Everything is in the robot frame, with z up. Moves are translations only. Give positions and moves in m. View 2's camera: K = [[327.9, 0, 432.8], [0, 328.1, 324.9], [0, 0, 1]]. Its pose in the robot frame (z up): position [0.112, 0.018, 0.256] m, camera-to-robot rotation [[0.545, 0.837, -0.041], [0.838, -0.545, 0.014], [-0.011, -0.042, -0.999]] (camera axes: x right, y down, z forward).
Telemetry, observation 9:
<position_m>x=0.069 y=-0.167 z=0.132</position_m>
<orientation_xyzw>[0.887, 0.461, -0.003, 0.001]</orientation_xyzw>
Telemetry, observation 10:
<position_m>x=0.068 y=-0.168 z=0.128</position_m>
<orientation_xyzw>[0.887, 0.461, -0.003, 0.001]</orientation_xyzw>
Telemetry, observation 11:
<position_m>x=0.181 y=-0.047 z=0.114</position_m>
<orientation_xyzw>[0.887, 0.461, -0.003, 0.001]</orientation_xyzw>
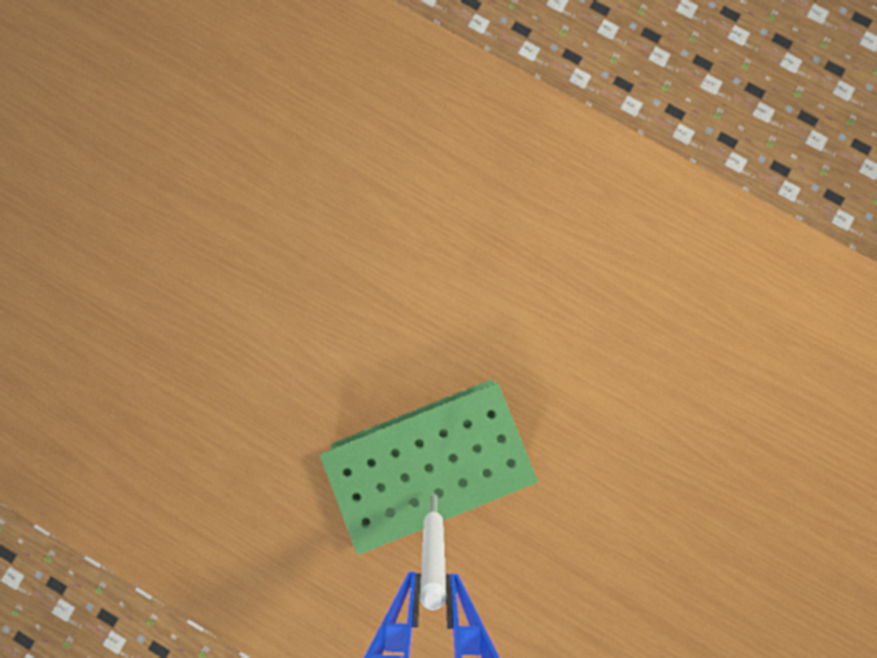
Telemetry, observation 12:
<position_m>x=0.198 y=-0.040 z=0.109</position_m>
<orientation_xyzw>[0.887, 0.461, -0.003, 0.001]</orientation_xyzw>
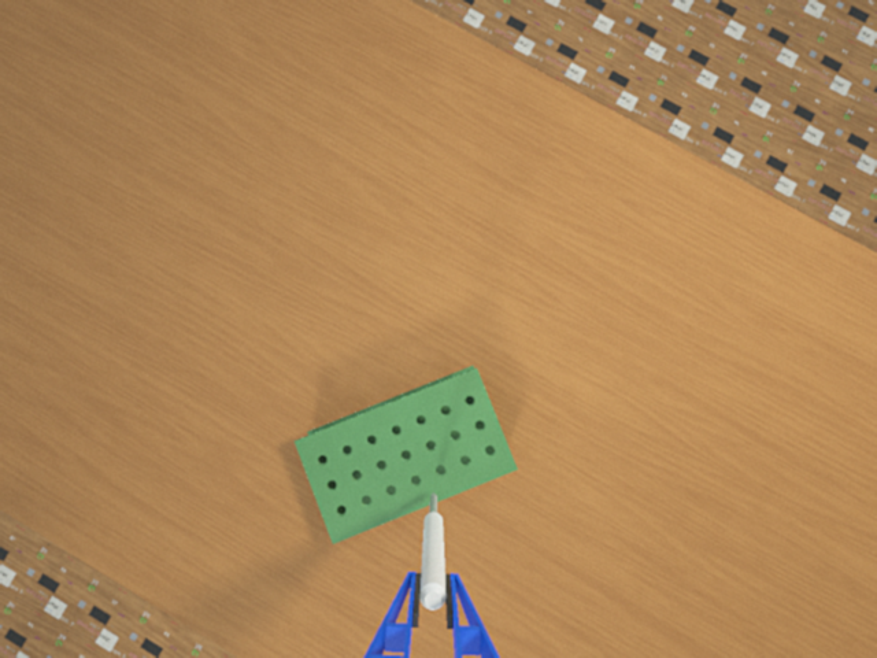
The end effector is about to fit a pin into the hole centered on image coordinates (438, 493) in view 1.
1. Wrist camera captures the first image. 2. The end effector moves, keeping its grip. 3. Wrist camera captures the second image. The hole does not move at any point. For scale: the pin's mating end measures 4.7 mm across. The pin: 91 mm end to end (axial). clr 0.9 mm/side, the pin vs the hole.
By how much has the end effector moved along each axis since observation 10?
x=0.130 y=0.128 z=-0.019
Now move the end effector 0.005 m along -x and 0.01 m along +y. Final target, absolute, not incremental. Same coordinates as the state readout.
x=0.193 y=-0.030 z=0.109
